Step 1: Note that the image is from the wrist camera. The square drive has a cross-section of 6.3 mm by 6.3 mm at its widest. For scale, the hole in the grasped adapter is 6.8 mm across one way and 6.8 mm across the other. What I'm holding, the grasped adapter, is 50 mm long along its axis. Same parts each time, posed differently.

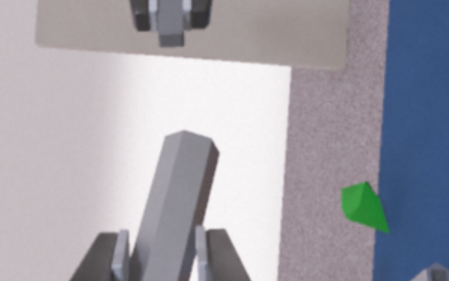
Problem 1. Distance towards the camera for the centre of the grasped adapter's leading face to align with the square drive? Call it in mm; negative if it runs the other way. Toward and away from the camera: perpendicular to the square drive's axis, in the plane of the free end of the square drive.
-1.0

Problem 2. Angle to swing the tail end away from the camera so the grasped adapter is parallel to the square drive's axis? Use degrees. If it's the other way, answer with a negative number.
-4
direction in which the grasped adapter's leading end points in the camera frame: [0.23, -0.85, 0.47]
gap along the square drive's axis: 29.9 mm

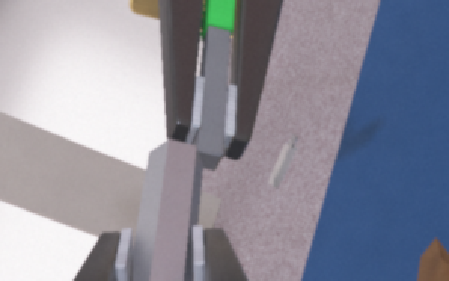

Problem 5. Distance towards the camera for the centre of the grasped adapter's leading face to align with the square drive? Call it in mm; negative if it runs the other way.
-1.6

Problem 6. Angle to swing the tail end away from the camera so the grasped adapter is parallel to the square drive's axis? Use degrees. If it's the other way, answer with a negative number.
0
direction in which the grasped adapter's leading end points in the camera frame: [0.09, -0.68, 0.73]
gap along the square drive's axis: 1.3 mm

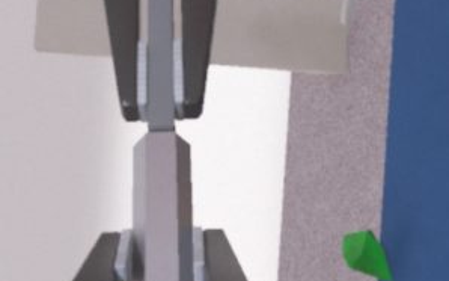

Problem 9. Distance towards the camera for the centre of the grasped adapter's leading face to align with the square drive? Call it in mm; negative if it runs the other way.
0.0

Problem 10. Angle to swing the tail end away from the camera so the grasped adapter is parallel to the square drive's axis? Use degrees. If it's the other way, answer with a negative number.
0
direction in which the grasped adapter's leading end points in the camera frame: [-0.02, -0.83, 0.56]
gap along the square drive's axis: 2.4 mm

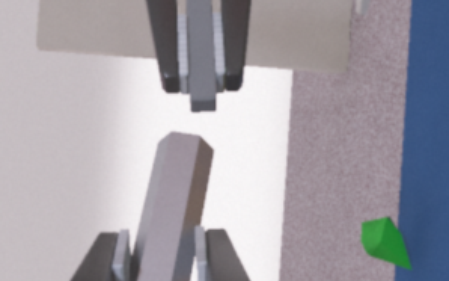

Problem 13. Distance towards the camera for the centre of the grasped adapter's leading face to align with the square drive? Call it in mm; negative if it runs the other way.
2.9

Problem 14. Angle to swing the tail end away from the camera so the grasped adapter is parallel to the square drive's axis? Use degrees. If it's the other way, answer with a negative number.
-1
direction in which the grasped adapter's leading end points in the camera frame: [0.18, -0.83, 0.53]
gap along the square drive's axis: 8.3 mm

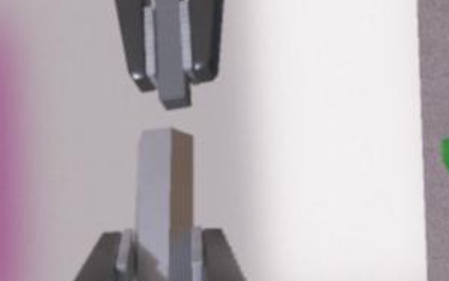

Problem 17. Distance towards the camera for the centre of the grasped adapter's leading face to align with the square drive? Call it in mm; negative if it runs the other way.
3.4

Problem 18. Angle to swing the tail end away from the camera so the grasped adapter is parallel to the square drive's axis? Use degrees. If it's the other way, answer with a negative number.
-1
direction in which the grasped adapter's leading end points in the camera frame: [0.01, -0.90, 0.44]
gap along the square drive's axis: 6.6 mm

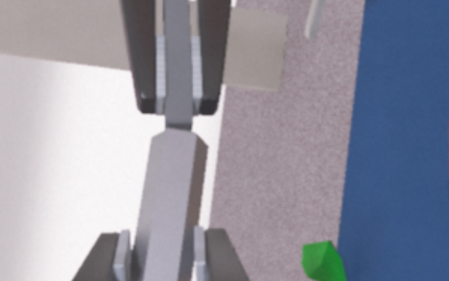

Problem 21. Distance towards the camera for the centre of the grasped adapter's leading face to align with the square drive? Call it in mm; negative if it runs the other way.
-1.7

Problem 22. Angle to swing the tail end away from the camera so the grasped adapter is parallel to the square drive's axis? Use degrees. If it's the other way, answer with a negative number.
-7
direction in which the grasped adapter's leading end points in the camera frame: [0.13, -0.88, 0.46]
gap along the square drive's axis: 4.0 mm

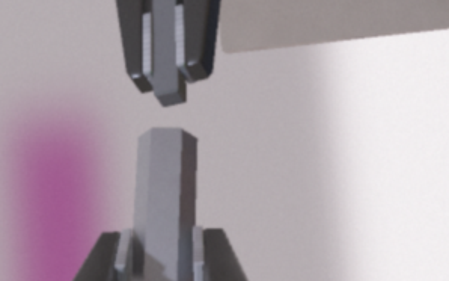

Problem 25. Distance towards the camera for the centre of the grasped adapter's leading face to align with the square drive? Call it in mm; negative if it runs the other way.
-3.7

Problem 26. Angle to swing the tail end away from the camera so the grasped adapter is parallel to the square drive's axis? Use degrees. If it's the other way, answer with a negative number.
-11
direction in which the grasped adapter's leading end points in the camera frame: [0.03, -0.92, 0.38]
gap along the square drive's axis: 12.3 mm

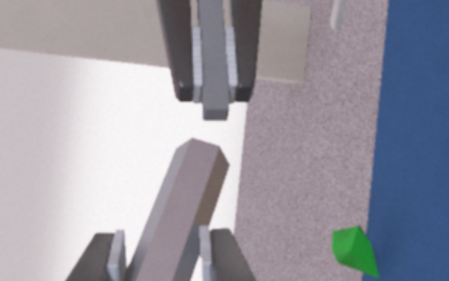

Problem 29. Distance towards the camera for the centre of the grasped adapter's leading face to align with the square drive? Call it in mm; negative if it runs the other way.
-2.7

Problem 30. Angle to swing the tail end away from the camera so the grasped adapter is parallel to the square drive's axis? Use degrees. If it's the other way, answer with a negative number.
9
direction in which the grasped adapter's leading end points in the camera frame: [0.30, -0.71, 0.64]
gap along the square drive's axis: 12.4 mm
